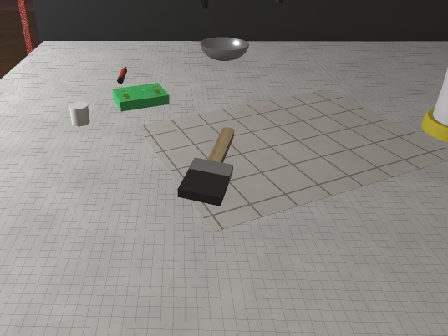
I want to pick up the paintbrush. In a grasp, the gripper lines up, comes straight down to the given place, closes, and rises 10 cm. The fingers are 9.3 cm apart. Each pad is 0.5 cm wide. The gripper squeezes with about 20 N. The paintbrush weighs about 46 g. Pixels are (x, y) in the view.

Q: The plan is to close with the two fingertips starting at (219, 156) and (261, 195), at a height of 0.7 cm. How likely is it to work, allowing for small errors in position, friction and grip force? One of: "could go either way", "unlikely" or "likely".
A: unlikely
